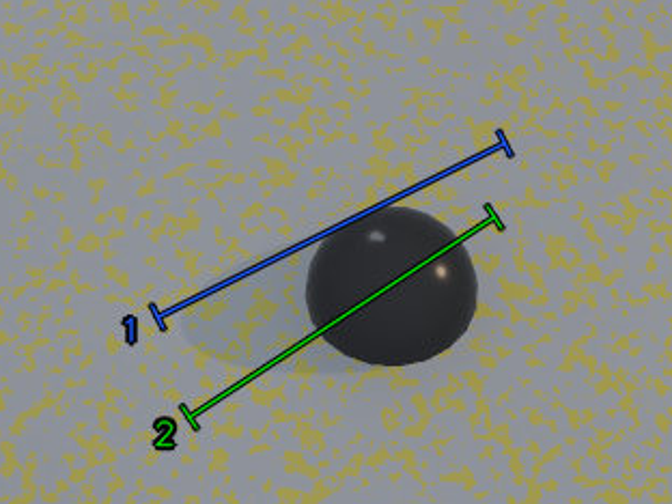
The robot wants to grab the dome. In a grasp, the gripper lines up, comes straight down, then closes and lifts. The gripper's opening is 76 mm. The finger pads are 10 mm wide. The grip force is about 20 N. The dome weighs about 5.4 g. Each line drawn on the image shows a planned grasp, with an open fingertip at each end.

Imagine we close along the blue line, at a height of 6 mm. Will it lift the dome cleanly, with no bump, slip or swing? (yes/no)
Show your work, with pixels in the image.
Open fingertips: (157, 317) and (504, 143)
Way in: clear.
The fingers overlap it by 7 mm from their tips.
They meet a corner or a slope.
That's too steep for friction to hold.
Answer: no
